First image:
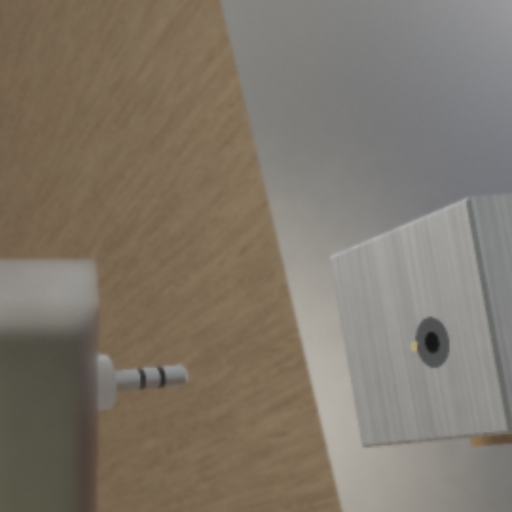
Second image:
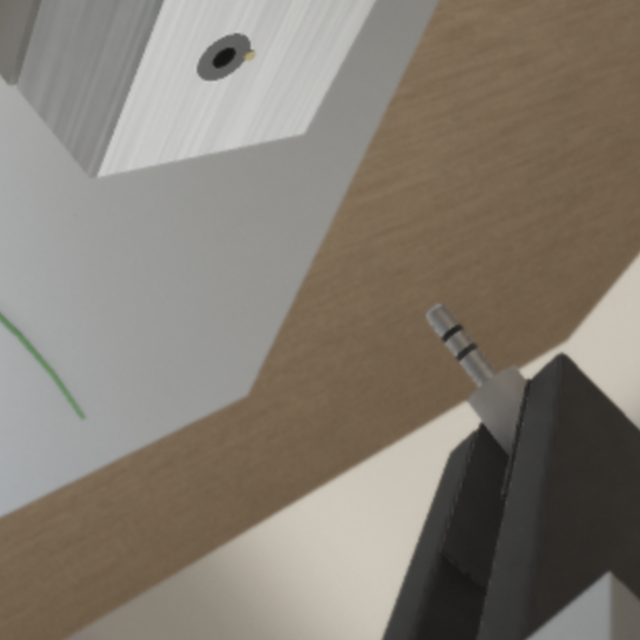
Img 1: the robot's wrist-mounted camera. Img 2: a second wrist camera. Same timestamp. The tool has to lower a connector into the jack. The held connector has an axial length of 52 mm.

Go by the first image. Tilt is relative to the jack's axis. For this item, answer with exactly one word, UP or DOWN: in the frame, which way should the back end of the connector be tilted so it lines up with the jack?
DOWN
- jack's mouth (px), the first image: [432, 342]
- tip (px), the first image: [184, 375]
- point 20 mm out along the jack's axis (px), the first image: [338, 354]
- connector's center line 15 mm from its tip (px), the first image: [100, 382]
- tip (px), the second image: [433, 309]
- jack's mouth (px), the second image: [224, 57]
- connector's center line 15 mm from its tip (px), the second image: [495, 389]
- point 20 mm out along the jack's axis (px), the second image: [306, 156]
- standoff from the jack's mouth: 50.1 mm
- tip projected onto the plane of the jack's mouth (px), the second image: [223, 57]
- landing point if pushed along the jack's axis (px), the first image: [432, 342]
